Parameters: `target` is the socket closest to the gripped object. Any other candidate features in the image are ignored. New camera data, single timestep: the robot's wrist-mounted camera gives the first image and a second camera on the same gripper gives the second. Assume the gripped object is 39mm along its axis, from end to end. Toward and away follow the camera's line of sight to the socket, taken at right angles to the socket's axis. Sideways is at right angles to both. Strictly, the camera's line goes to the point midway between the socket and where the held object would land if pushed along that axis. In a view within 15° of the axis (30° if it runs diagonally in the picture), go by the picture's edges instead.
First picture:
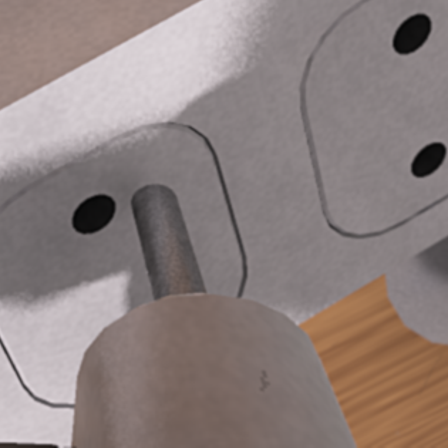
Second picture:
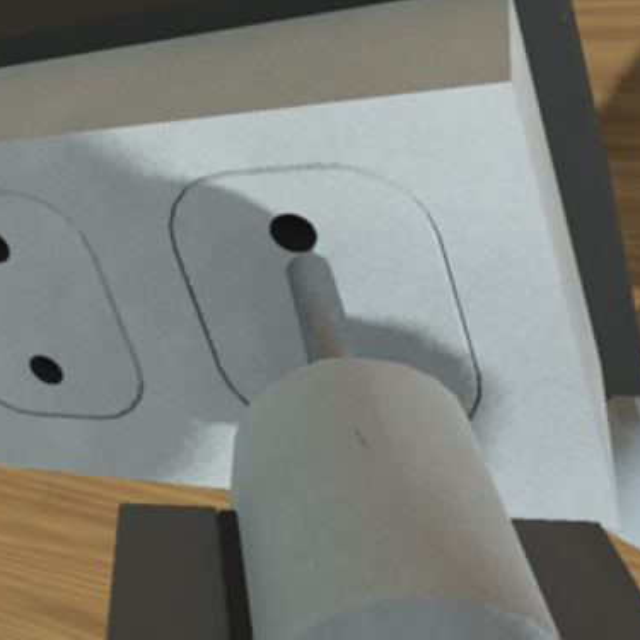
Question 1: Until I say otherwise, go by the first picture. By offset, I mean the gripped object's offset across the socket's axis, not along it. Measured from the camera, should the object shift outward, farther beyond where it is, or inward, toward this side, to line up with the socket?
Outward

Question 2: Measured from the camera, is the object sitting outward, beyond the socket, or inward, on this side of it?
Inward

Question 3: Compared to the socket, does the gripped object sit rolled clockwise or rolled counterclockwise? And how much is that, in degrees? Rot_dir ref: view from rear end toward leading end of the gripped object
Clockwise, 21 degrees

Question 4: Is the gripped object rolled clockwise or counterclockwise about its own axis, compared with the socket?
Clockwise

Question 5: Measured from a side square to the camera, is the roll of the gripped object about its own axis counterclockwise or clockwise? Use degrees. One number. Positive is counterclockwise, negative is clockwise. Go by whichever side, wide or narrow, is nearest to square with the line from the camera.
-15

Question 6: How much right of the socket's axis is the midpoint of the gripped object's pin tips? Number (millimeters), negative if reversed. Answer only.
2.3
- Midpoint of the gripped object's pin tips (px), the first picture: (144, 272)
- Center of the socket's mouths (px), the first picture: (117, 274)
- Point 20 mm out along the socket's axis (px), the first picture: (237, 447)
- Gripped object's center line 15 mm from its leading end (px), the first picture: (176, 408)
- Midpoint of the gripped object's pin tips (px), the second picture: (299, 338)
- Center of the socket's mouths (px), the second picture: (318, 308)
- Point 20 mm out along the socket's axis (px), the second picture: (279, 468)
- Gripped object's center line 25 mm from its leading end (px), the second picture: (358, 583)
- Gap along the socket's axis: 2.6 mm
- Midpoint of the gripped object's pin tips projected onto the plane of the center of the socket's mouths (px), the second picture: (303, 321)
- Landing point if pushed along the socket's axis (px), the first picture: (130, 254)

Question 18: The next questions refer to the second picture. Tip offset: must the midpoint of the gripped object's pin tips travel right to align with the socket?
Yes

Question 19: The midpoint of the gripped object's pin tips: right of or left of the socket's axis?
Left
